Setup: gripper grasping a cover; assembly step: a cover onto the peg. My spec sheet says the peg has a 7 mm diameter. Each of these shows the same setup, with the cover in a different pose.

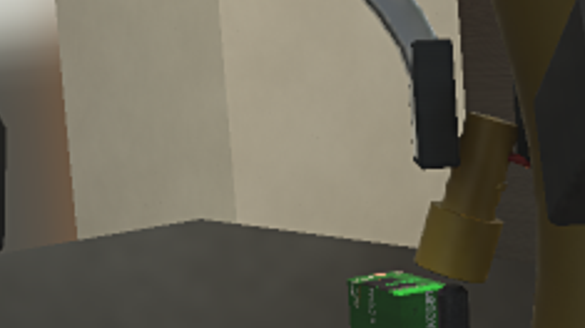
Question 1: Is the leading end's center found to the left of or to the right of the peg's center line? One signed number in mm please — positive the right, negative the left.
0
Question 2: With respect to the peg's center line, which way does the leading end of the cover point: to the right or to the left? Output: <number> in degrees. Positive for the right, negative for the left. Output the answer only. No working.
-19

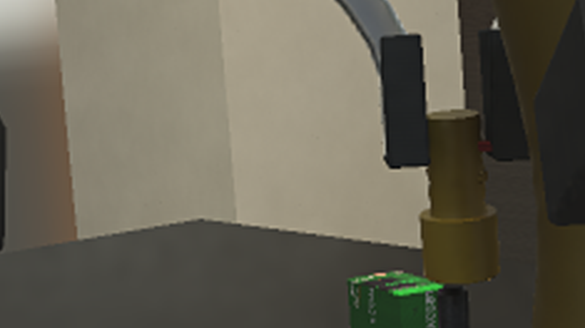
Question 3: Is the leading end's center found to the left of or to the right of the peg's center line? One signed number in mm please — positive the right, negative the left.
2
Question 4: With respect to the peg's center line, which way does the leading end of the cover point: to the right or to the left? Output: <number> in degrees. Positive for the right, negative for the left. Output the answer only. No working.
0
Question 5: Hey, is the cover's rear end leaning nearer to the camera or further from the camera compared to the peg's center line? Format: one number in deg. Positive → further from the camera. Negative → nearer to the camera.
-6

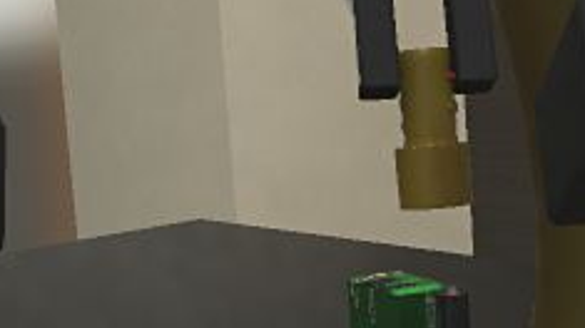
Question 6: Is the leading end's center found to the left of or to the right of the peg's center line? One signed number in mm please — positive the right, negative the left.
-2
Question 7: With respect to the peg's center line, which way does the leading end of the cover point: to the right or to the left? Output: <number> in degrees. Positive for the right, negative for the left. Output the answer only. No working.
2
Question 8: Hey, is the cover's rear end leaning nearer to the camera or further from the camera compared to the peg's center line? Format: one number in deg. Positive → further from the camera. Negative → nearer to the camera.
4

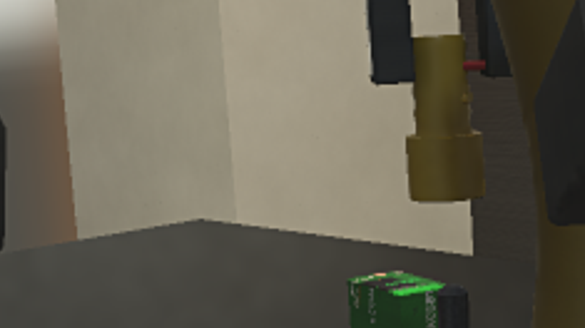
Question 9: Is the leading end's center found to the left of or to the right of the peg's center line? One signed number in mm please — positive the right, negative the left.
0
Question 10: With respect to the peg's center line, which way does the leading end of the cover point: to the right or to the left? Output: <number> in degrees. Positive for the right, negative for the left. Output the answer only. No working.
0
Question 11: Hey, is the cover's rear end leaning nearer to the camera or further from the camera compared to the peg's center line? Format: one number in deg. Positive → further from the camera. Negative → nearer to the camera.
0

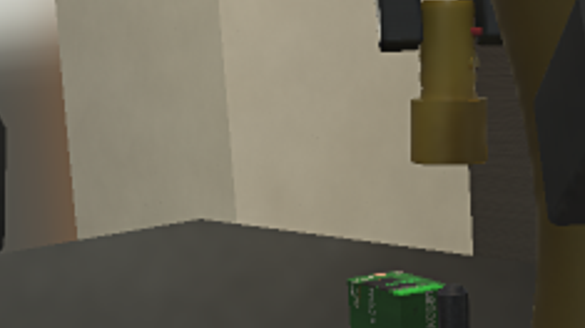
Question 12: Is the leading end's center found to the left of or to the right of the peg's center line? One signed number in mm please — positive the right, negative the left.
1
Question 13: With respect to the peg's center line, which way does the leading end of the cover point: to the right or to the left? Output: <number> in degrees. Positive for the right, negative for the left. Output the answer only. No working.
-3

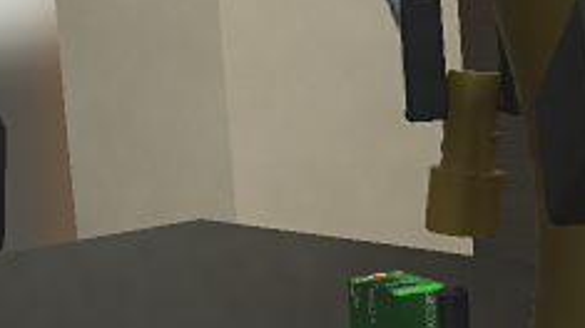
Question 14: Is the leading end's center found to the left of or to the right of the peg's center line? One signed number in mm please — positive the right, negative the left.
3
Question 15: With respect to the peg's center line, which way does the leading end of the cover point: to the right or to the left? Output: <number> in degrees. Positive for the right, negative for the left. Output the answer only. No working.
-8

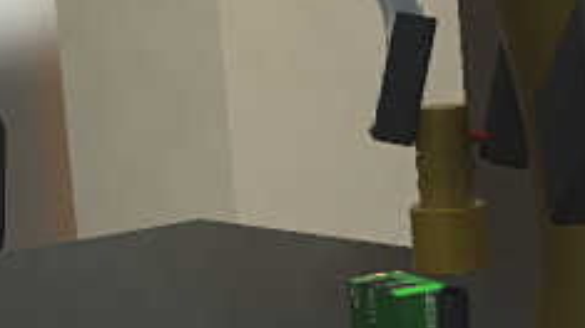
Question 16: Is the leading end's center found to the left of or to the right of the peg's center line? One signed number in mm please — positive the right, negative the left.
0
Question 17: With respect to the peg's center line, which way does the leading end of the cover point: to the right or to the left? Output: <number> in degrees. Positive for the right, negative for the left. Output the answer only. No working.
1
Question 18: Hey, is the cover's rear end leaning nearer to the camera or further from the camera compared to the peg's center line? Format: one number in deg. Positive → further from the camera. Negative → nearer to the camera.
-2
